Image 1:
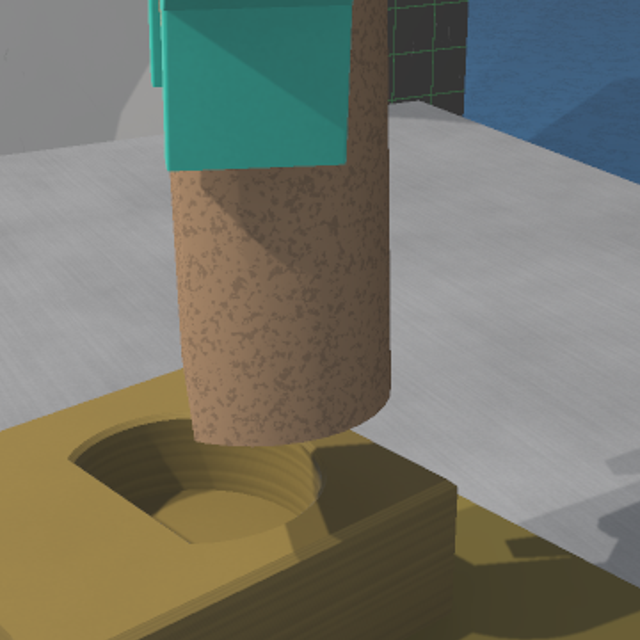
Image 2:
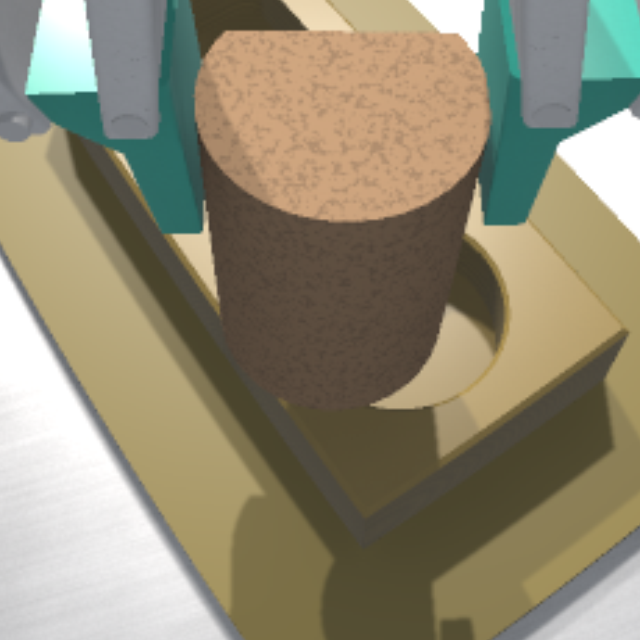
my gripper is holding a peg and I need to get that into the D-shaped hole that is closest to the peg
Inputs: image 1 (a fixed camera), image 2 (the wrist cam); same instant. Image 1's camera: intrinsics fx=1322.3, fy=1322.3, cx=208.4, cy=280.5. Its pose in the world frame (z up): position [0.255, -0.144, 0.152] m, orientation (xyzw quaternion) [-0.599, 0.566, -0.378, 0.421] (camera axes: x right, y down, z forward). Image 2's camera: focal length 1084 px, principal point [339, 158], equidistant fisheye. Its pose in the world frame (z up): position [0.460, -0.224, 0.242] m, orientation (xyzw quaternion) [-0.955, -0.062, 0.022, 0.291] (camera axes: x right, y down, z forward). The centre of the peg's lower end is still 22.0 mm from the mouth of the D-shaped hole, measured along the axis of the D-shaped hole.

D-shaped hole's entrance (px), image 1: [193, 471]
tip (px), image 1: [260, 389]
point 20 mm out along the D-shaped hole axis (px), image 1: [190, 367]
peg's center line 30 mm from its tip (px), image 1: [253, 208]
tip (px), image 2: [331, 308]
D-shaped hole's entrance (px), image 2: [399, 307]
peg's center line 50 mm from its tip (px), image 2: [340, 151]
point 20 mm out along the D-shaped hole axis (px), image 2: [403, 261]
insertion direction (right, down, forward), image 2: [0.01, 0.56, 0.83]
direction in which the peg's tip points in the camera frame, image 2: [-0.03, 0.58, 0.81]
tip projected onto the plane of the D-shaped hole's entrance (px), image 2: [332, 355]
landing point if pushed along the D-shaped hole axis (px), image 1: [262, 508]
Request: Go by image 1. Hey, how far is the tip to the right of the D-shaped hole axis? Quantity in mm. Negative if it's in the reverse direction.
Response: 12
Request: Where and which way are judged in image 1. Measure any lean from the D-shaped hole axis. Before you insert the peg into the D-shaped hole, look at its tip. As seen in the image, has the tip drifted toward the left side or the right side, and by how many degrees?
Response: The right side, 2 degrees
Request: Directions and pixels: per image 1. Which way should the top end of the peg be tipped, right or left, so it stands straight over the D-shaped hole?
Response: It should be tipped right.
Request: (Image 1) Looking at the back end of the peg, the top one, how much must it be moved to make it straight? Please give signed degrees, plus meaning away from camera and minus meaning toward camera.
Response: -2°
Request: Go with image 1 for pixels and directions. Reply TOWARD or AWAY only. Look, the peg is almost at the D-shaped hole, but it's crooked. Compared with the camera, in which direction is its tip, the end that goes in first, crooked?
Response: TOWARD
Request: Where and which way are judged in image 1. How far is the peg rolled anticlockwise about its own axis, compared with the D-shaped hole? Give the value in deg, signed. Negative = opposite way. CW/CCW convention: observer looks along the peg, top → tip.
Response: -33
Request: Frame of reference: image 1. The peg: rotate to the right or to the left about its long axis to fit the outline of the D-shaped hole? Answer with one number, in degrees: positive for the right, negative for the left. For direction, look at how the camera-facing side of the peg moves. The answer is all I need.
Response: 33
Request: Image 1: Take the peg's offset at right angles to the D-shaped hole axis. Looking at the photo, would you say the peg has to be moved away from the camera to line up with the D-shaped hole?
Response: Yes
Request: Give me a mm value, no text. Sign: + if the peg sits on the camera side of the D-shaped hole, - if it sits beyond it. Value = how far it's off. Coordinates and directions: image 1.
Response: 13
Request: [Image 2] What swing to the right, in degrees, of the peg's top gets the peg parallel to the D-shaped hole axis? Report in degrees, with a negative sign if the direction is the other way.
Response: -2
